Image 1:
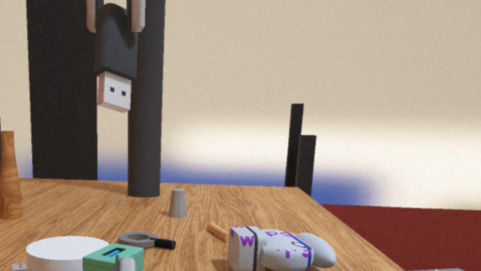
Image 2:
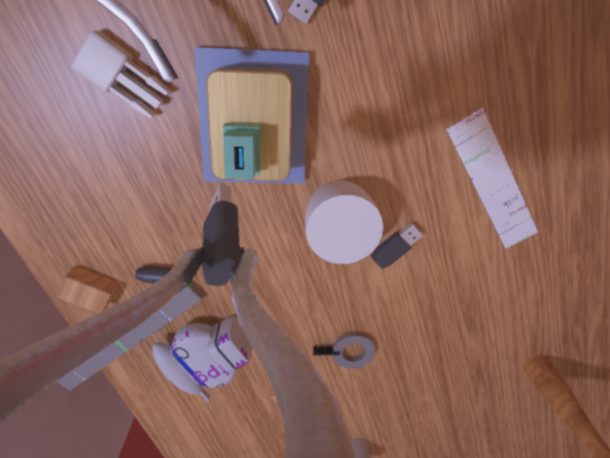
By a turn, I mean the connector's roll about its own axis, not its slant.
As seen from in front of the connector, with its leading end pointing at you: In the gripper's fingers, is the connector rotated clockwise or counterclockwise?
Counterclockwise
